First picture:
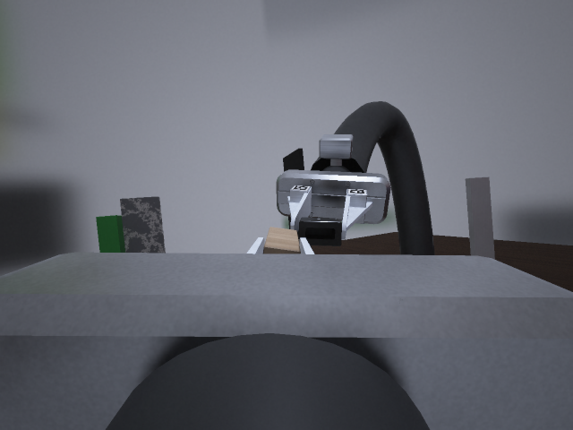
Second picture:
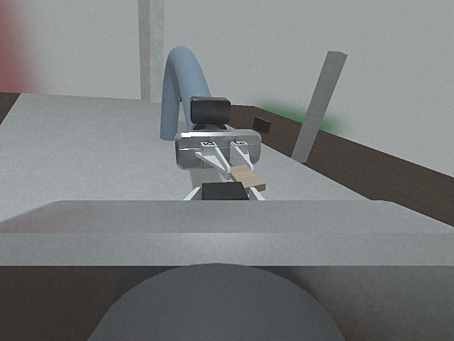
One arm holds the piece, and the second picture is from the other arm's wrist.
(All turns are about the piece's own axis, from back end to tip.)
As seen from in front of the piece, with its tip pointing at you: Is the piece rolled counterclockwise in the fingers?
Yes
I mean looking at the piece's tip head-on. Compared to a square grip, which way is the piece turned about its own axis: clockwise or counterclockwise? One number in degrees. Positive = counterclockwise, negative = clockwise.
+7
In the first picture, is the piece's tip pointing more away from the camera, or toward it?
Away
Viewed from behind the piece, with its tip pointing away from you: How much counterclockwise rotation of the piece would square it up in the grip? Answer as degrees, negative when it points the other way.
+7
